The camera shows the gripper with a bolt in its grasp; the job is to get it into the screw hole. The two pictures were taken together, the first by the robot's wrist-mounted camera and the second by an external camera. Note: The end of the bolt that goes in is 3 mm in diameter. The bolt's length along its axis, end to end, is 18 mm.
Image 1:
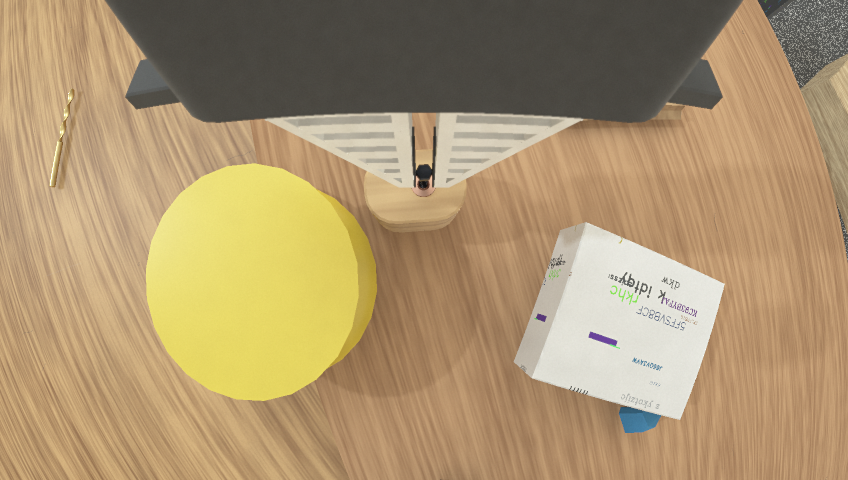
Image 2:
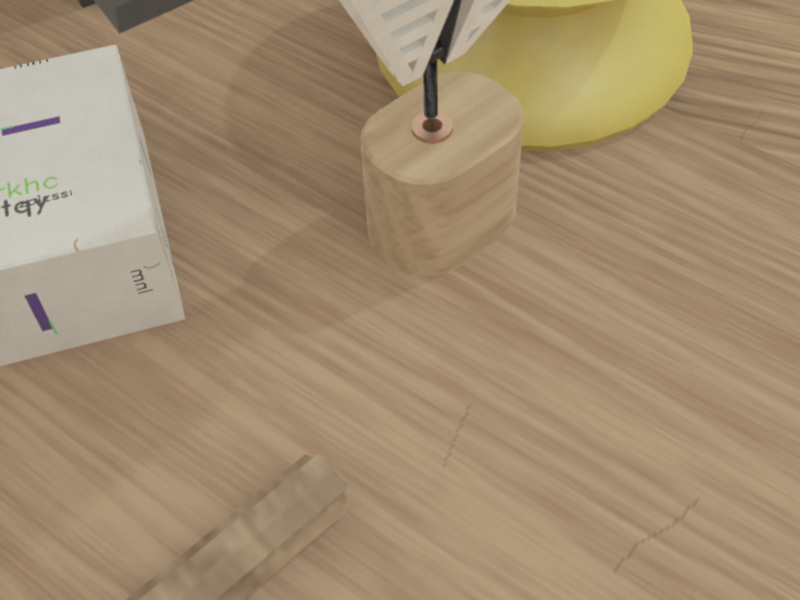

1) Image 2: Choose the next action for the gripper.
Shift the bolt 1 mm to the near side. Then slide it straight in.
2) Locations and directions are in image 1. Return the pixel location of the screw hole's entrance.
(423, 184)
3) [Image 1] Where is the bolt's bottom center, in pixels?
(423, 184)
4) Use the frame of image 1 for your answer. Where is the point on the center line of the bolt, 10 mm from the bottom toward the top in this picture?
(423, 177)
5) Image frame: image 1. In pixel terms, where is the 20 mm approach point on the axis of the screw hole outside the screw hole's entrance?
(424, 170)
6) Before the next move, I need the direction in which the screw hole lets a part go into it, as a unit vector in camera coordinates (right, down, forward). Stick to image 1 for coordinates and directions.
[-0.02, 0.08, 1.00]
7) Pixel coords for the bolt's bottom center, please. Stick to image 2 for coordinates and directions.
(430, 114)
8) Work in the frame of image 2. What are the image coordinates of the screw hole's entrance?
(432, 125)
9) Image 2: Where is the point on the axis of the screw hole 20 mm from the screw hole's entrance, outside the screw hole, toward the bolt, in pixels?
(431, 49)
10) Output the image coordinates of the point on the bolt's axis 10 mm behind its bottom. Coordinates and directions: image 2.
(430, 77)
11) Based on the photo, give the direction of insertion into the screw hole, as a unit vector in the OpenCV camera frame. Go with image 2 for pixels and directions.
[0.03, 0.60, 0.80]
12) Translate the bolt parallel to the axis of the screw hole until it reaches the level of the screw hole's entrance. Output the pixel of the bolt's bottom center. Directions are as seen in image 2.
(431, 123)
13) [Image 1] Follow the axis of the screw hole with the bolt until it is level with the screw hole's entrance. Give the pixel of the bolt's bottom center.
(423, 185)
